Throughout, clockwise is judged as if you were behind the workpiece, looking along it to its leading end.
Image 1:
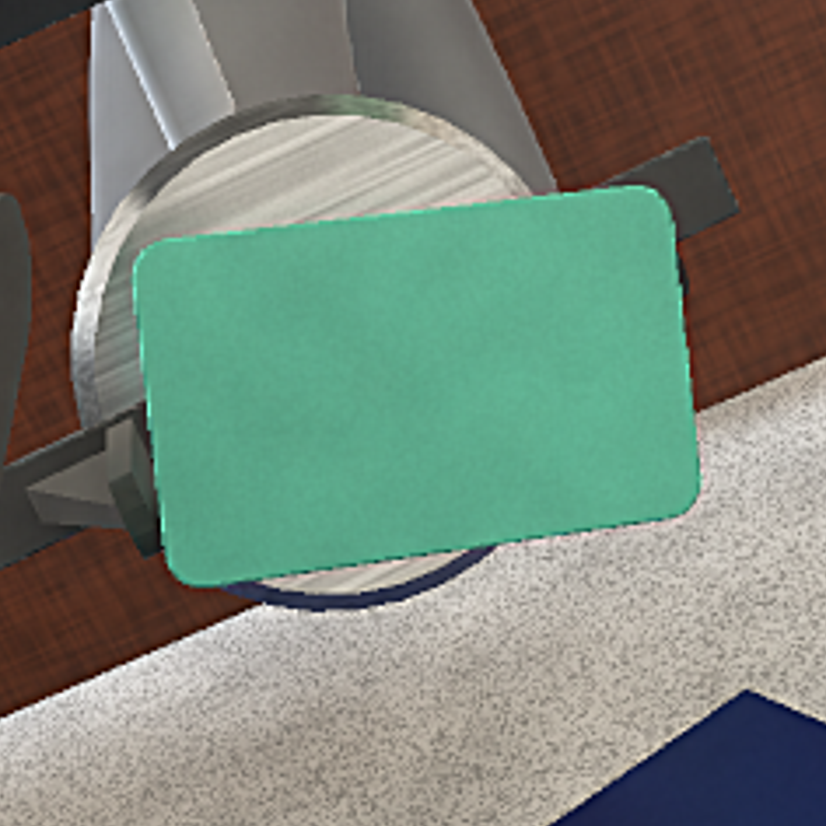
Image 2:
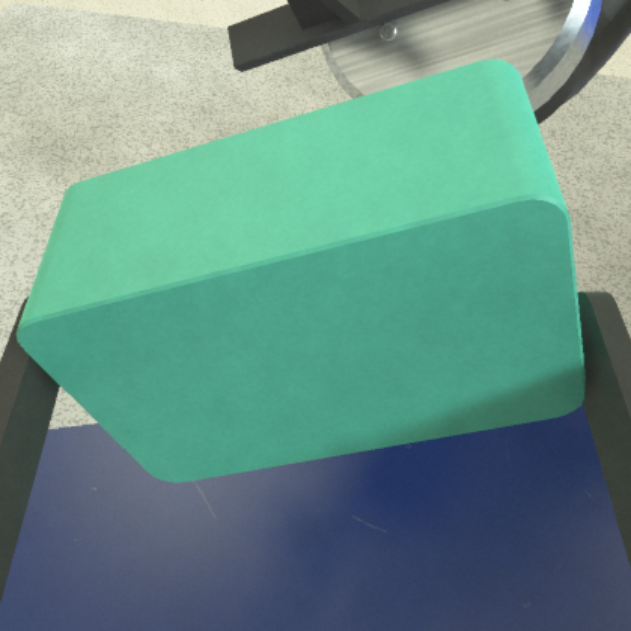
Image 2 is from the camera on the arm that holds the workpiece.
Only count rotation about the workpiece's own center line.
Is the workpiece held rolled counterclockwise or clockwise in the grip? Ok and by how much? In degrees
counterclockwise, 18 deg
